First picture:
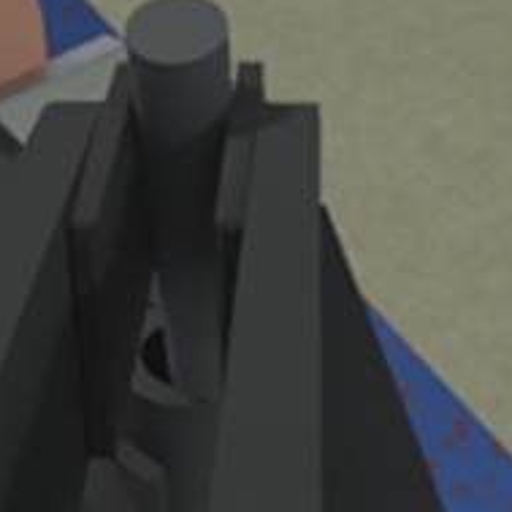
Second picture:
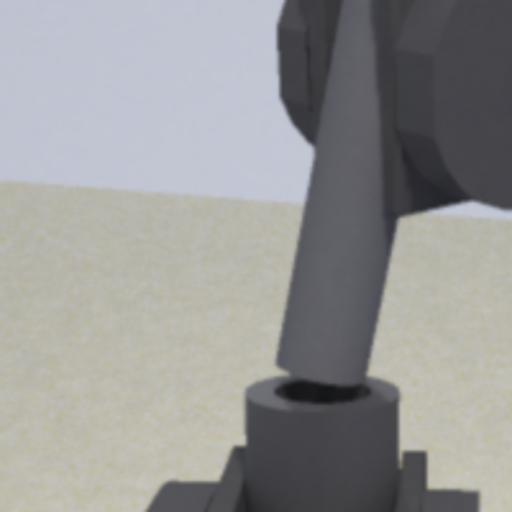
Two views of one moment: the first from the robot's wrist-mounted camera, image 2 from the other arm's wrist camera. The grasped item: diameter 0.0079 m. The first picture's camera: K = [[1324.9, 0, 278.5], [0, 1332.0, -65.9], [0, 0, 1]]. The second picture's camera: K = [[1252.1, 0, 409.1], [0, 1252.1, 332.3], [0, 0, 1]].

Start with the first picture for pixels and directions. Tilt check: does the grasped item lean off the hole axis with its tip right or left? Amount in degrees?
Right, 6°
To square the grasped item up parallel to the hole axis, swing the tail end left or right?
Right
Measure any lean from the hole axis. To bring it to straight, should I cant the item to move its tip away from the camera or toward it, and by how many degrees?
Tip toward the camera, 9°
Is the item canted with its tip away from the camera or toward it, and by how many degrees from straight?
Tip away from the camera, 9°
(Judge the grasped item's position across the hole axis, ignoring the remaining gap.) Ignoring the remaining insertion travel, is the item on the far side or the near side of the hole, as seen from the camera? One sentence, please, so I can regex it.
It is on the near side.
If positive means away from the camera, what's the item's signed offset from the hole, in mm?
-2 mm
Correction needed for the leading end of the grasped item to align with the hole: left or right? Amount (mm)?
Left, 3 mm
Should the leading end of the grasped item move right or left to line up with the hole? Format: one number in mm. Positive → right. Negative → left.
-3
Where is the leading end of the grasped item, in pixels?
[210, 363]
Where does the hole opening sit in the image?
[181, 353]
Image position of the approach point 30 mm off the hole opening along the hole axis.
[198, 101]
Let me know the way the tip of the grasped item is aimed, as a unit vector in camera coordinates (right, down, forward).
[0.03, 0.79, 0.61]
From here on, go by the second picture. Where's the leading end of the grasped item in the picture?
[320, 370]
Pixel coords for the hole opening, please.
[322, 391]
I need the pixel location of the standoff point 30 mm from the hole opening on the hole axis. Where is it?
[322, 17]
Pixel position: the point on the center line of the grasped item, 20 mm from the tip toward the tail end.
[366, 138]
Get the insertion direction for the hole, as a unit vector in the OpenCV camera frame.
[-0.01, 0.98, 0.21]
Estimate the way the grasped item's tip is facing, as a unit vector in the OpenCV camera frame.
[-0.20, 0.96, 0.20]
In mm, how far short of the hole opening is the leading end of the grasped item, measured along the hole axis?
1 mm
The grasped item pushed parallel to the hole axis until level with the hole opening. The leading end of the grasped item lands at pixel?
[320, 380]
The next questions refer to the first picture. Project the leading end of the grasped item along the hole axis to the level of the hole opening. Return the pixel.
[210, 370]
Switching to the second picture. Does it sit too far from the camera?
Yes.
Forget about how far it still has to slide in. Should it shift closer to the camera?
Yes
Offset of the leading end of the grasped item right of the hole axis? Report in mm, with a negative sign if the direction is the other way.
0
